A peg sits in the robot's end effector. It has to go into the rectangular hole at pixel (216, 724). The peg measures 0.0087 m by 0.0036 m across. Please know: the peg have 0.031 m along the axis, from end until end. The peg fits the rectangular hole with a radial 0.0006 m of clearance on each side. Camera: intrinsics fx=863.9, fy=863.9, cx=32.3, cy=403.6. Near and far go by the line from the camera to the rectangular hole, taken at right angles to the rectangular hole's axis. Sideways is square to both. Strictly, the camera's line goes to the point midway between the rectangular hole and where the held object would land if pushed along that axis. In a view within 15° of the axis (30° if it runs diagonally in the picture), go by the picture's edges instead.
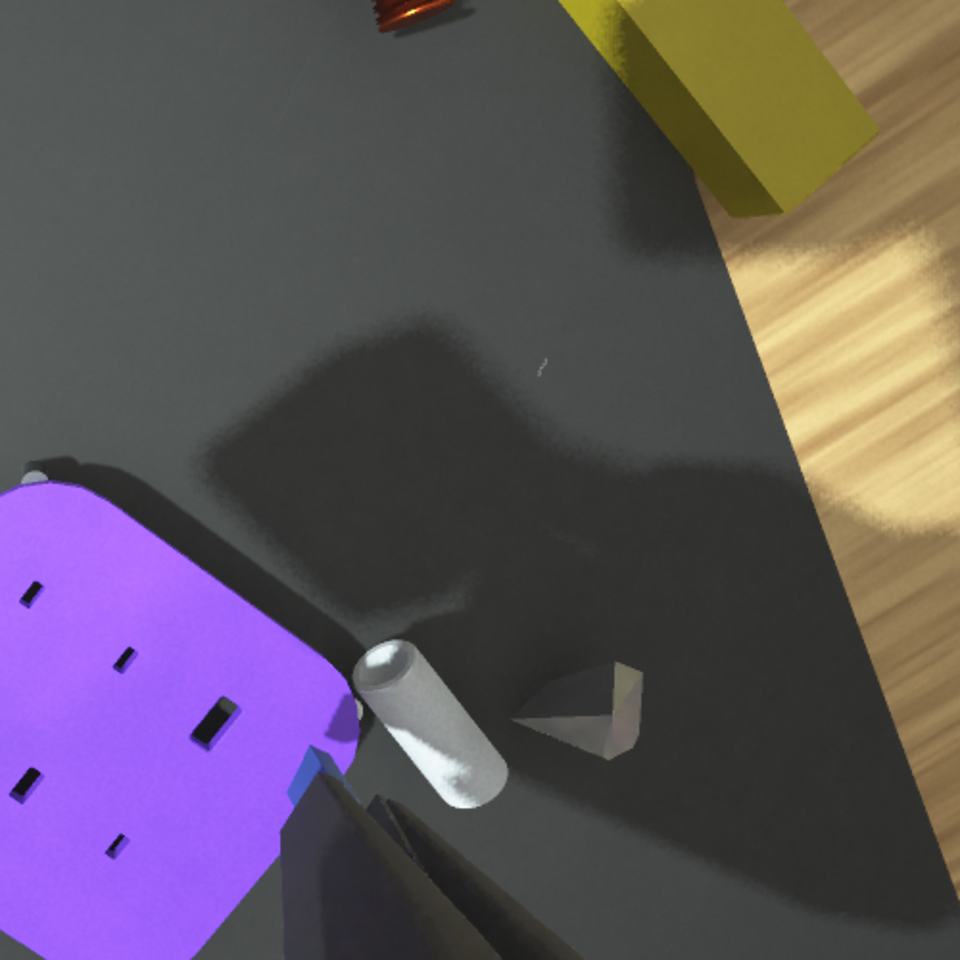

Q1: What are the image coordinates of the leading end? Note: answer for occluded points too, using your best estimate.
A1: (307, 772)
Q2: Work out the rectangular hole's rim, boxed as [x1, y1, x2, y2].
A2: [188, 695, 244, 753]
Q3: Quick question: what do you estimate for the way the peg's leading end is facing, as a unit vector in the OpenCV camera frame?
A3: [0.07, -0.04, 1.00]
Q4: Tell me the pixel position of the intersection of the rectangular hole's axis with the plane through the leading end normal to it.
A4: (239, 774)
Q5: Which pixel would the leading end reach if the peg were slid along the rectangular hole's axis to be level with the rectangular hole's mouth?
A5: (277, 722)
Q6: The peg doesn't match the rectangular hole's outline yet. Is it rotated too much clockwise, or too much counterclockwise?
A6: It's rotated too much counterclockwise.
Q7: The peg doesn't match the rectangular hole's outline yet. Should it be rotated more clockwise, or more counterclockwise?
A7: It should be rotated more clockwise.
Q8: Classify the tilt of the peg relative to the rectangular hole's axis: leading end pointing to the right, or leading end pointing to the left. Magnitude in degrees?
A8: 2° right
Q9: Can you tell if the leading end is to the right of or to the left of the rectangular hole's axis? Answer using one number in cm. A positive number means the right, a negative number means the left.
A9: 0.97
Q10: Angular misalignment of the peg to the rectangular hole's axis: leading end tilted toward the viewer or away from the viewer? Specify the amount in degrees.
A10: 7° away
